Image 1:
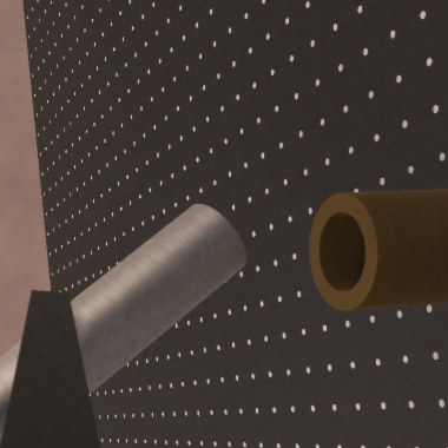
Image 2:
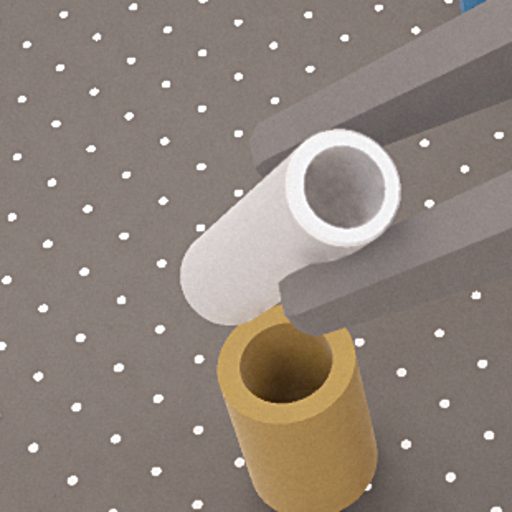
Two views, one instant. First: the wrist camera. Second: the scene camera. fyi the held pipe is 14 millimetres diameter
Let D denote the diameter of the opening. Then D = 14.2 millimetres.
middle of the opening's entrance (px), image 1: (341, 252)
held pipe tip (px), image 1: (216, 237)
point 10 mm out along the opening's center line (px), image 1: (291, 254)
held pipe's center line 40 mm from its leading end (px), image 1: (43, 376)
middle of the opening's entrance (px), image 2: (286, 362)
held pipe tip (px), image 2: (228, 276)
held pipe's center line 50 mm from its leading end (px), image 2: (324, 202)
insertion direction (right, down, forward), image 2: [0.06, 0.62, 0.78]
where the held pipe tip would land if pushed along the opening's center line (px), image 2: (254, 359)
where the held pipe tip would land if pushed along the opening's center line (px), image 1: (330, 231)
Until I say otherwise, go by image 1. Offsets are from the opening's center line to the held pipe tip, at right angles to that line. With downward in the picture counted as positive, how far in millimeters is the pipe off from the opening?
-4 mm
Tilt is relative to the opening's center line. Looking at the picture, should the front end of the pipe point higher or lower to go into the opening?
lower
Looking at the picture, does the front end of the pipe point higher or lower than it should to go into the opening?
higher
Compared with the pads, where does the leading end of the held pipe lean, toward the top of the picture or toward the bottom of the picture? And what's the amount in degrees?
up, 26°
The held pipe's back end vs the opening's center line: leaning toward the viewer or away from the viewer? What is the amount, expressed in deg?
toward, 5°
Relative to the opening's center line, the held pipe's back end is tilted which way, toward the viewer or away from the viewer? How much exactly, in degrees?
toward, 5°
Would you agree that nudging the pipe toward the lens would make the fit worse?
No
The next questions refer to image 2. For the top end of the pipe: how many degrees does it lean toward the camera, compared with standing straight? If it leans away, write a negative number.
+29°
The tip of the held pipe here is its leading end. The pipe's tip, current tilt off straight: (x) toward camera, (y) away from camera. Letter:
y
